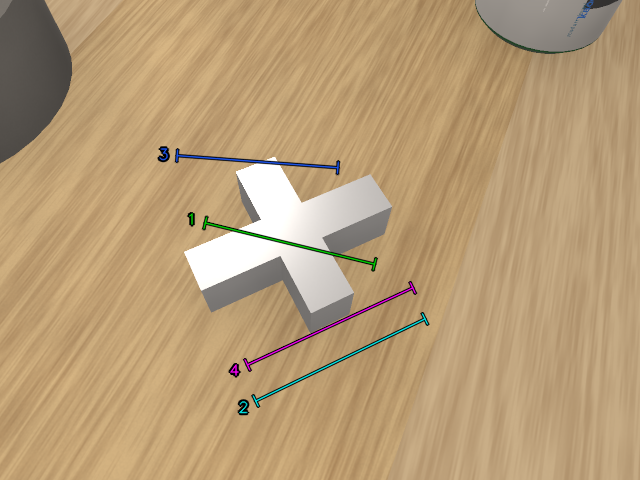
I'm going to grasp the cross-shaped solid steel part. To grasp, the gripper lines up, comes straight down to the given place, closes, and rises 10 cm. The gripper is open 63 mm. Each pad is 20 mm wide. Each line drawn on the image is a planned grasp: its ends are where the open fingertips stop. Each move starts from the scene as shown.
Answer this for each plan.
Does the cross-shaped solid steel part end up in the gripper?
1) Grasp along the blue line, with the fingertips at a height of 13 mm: No.
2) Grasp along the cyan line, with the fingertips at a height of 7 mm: No.
